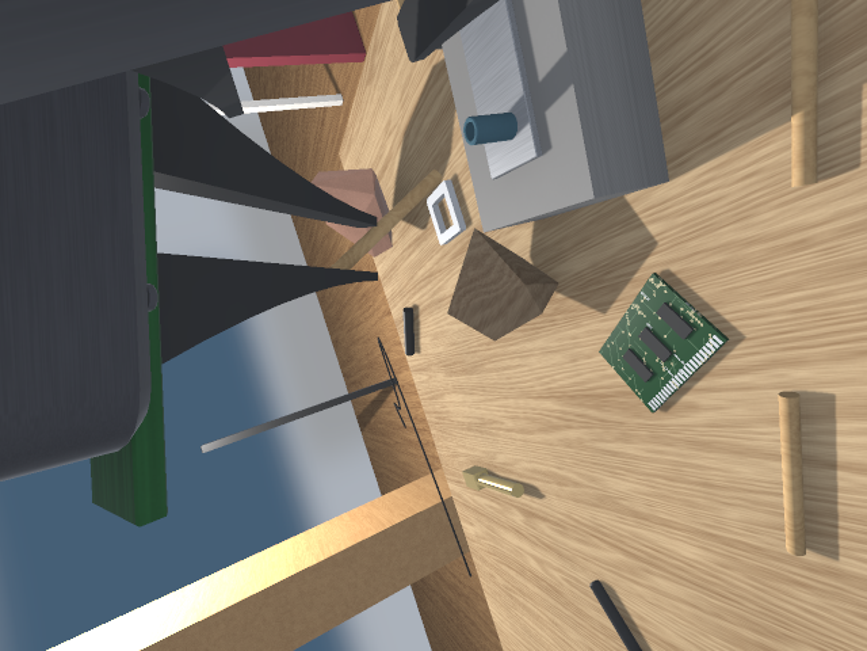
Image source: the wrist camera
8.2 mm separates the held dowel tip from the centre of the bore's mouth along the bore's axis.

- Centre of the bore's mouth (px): (469, 131)
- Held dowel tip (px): (437, 175)
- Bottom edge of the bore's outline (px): (470, 140)
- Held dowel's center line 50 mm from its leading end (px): (341, 267)
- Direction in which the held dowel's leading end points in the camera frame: [0.66, -0.71, 0.23]
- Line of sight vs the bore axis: 58.3 degrees
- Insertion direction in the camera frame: [0.88, -0.28, 0.39]
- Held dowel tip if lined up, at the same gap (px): (449, 133)
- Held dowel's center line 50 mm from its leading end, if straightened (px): (302, 197)
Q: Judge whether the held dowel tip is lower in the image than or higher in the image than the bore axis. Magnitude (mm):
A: Lower, 13.0 mm
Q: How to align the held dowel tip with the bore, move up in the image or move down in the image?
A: Up
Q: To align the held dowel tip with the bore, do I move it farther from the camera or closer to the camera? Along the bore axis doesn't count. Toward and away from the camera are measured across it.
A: Closer
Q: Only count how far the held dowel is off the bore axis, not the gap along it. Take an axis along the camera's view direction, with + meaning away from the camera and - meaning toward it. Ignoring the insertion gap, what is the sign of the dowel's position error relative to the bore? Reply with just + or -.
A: +
